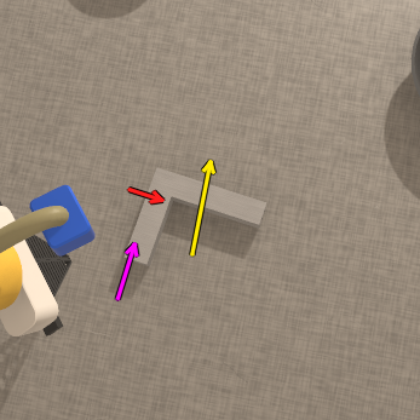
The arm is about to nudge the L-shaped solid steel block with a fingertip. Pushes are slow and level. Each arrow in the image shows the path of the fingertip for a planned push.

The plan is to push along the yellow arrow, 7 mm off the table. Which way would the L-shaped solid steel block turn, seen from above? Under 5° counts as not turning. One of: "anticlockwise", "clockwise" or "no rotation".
anticlockwise
